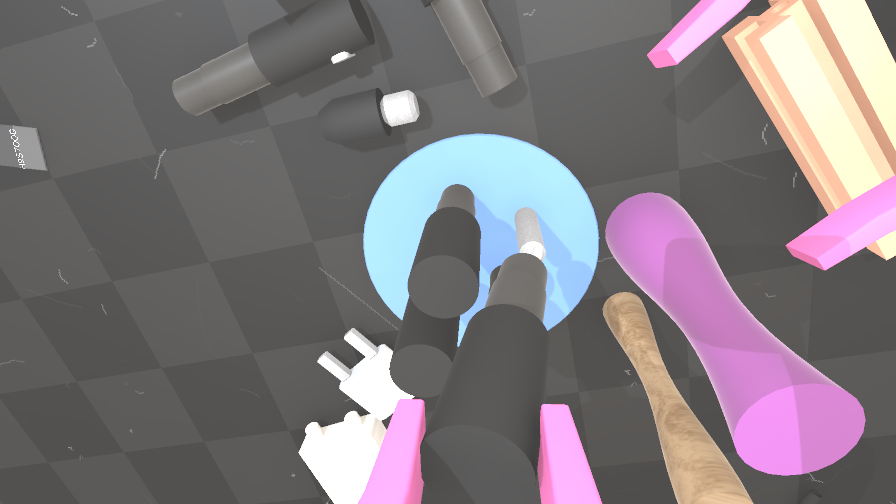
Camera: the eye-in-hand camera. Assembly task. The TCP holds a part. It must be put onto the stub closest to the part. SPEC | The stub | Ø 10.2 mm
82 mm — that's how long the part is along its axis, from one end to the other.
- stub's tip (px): (532, 255)
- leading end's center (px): (523, 274)
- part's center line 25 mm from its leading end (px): (513, 312)
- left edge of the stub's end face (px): (523, 256)
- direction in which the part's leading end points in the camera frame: [0.24, -0.40, 0.88]
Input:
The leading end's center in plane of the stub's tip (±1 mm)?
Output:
no
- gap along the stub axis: 27.2 mm
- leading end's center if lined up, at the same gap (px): (539, 290)
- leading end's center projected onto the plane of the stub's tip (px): (518, 241)
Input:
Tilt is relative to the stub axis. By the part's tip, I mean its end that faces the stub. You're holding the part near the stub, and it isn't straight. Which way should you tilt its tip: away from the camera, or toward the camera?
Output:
toward
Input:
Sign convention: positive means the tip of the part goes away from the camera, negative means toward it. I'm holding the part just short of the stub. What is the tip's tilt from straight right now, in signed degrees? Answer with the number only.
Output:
3
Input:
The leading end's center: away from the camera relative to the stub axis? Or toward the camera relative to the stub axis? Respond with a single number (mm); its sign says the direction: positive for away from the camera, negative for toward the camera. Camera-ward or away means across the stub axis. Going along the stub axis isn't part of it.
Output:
-6.8
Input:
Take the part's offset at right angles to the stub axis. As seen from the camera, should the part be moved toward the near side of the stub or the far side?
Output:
far
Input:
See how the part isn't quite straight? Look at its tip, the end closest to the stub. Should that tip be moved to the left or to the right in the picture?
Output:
Left
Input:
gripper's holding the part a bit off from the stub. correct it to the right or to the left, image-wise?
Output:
to the right
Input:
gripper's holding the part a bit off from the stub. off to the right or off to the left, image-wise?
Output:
to the left
